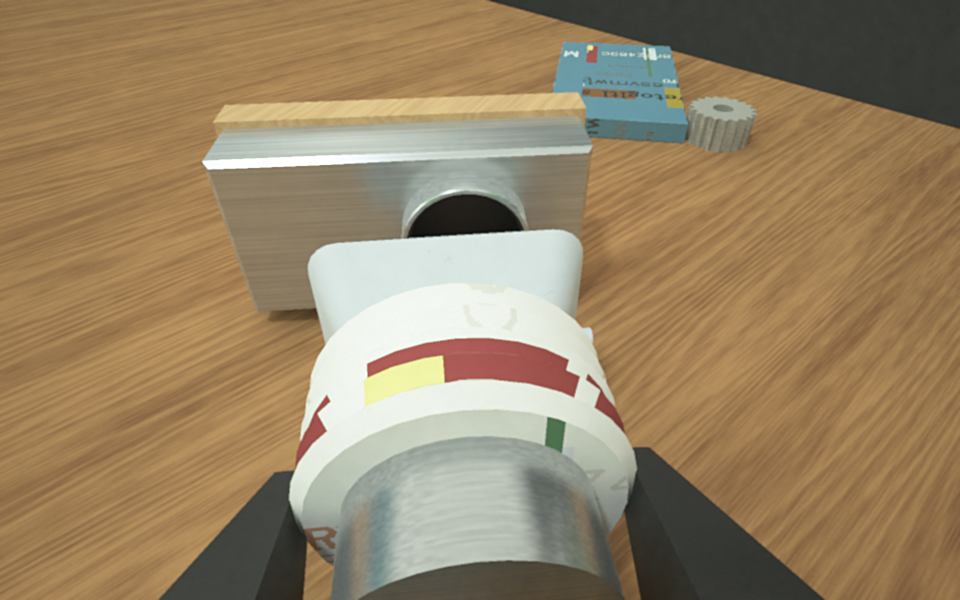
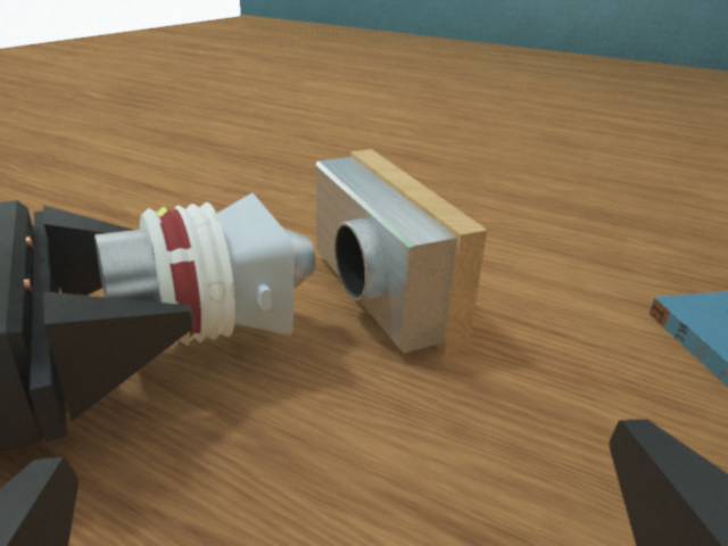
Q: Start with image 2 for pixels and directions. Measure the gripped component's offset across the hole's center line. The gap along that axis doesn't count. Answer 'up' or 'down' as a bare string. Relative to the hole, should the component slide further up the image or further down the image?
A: down

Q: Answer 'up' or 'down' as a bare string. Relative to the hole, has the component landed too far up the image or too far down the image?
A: up

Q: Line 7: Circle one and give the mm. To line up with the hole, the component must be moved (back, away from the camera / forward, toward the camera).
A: Forward, toward the camera, 3 mm

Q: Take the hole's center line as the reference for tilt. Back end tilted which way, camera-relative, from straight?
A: Toward the camera.

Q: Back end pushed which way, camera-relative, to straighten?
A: Away from the camera.
